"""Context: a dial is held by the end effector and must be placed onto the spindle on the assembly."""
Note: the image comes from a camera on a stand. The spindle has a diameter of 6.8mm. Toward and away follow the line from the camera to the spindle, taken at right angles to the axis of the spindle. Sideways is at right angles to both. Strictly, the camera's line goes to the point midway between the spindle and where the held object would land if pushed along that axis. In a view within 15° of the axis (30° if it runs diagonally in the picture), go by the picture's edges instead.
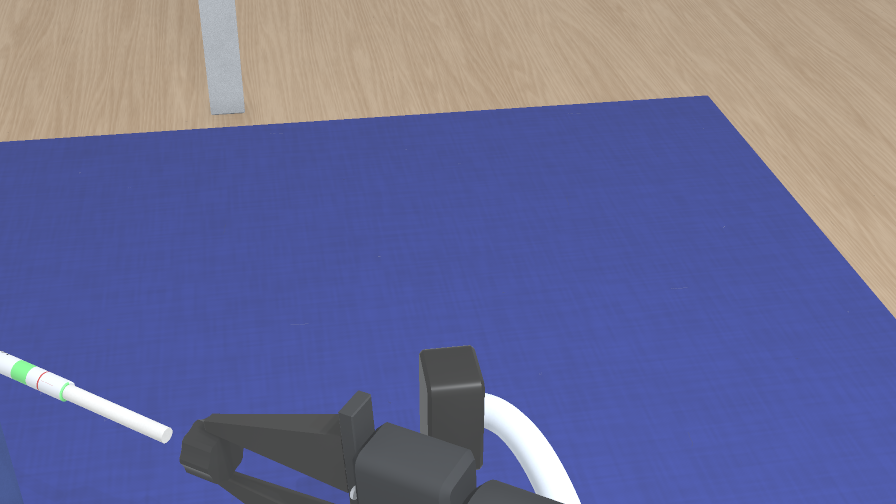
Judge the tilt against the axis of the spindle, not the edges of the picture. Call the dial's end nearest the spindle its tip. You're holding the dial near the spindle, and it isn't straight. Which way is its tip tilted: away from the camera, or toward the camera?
away
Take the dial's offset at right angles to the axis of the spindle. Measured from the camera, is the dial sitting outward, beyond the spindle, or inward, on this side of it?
Inward
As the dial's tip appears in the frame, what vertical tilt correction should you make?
Tip tilted up
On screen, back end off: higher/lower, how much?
Higher, 2°
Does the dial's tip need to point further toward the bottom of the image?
No
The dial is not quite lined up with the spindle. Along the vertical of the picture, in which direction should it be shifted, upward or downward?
Downward
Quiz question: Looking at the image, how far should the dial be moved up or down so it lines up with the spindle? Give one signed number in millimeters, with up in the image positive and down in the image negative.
-2 mm
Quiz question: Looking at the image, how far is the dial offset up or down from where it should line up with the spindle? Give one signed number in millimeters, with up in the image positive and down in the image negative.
+2 mm
